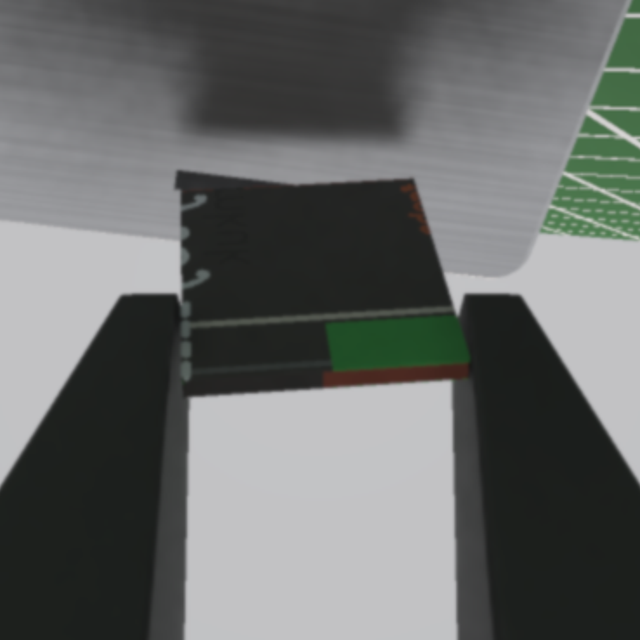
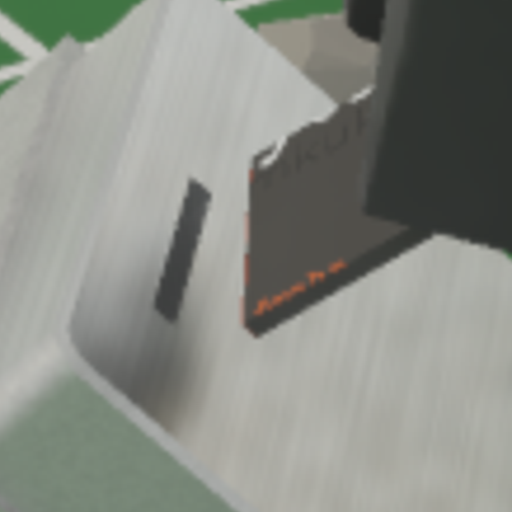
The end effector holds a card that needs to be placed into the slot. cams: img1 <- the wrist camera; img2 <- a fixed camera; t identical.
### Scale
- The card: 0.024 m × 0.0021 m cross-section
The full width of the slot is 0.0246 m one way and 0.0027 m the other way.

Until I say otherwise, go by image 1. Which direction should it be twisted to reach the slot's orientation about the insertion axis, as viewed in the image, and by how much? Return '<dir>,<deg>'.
clockwise,11
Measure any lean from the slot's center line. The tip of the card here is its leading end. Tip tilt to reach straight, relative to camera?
10° toward the camera.
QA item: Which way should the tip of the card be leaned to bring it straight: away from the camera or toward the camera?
The tip should be leaned 10° toward the camera.
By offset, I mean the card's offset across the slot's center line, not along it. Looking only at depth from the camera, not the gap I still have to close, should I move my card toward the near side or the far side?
Toward the far side.
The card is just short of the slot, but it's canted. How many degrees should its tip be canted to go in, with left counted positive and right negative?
-3°
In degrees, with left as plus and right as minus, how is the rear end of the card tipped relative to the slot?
-3°
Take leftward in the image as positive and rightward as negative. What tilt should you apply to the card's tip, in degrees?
-3°
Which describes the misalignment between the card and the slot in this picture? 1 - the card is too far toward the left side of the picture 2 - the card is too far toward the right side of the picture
2
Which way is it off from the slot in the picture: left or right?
Right
